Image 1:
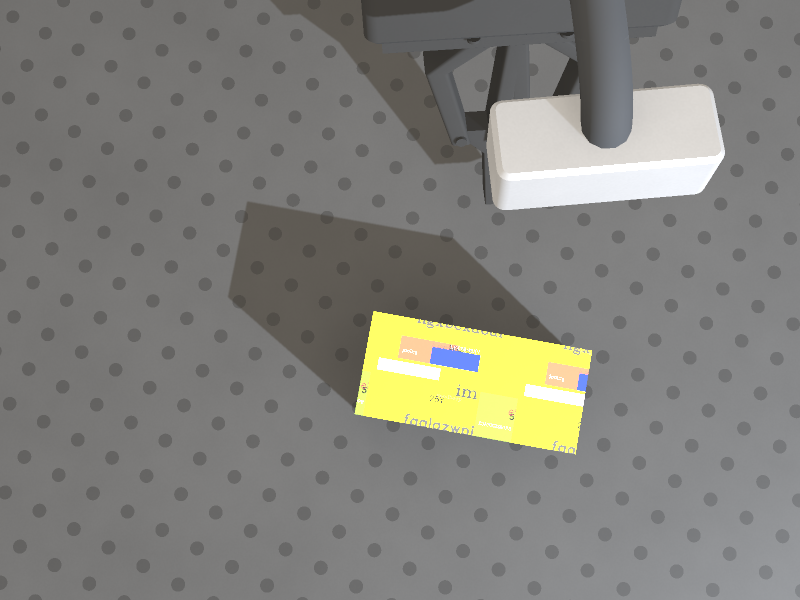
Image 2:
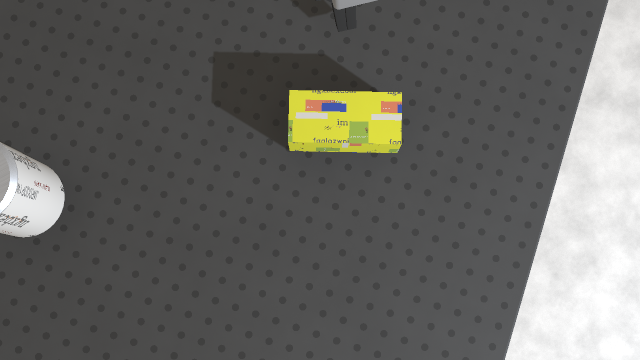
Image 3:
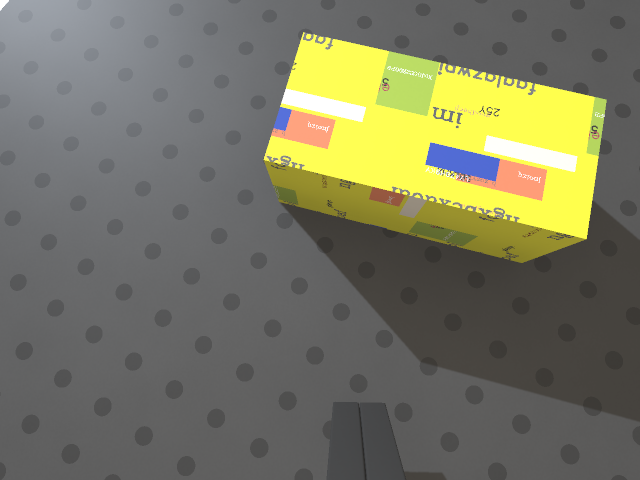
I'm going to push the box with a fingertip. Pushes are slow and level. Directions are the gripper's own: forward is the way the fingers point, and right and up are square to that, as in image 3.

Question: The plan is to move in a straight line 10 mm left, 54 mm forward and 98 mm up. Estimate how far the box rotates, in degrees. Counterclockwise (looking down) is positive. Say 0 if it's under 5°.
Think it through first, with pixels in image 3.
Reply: The push goes from (358, 417) to (331, 93).
In image 3, it goes mostly up.
The center of mass is at (421, 157). Projected to the push's height, it's at (417, 164).
The push's line passes left of the center of mass.
Pushing up, left of the center of mass, turns it clockwise.
Answer: -44
